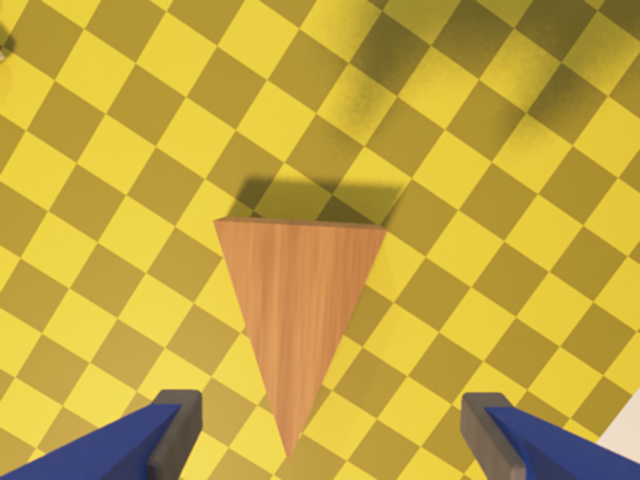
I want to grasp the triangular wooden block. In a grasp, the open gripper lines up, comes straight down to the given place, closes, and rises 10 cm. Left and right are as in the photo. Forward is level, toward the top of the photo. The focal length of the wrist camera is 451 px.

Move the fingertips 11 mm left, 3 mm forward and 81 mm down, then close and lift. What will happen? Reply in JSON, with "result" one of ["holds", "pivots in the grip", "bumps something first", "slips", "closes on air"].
{"result": "closes on air"}

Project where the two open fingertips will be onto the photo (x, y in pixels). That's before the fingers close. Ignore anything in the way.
(226, 306) and (373, 308)

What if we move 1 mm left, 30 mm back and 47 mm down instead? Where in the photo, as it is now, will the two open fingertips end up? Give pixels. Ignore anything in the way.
(235, 425) and (411, 426)

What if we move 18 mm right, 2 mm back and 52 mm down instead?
(291, 342) and (464, 344)

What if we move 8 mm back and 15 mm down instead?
(218, 409) and (441, 411)
